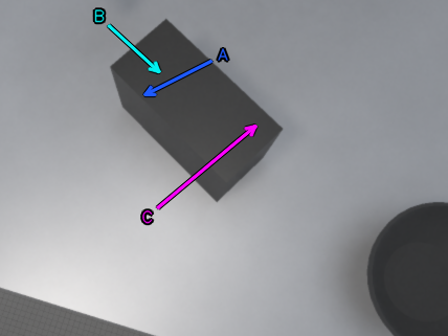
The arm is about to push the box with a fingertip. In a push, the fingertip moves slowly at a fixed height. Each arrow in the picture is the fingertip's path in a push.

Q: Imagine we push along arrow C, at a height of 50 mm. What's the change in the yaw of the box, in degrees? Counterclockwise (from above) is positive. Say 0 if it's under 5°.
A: 59
